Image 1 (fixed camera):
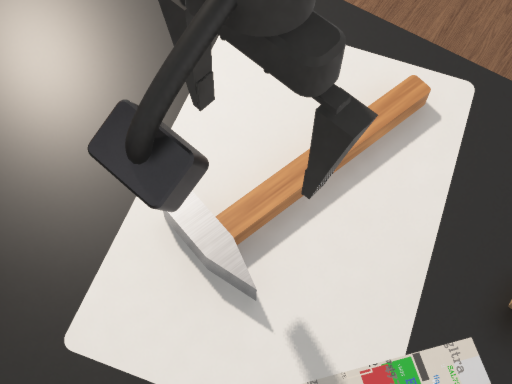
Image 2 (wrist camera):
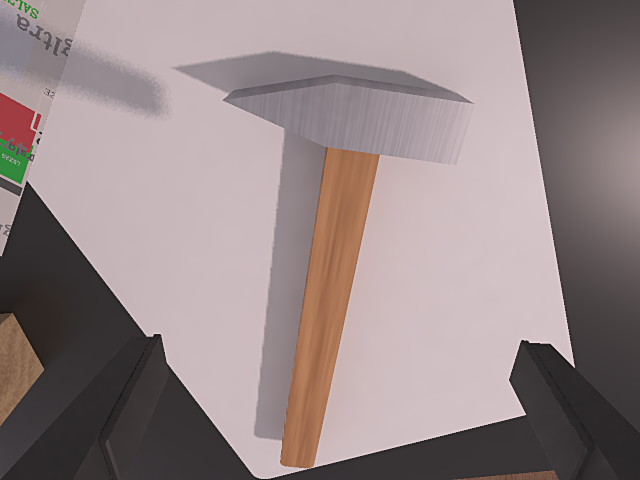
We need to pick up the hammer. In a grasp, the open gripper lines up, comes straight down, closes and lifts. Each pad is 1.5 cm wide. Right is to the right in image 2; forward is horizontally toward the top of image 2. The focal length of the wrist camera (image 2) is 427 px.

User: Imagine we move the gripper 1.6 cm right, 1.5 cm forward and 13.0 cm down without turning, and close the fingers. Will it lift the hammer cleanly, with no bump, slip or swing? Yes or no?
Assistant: Yes
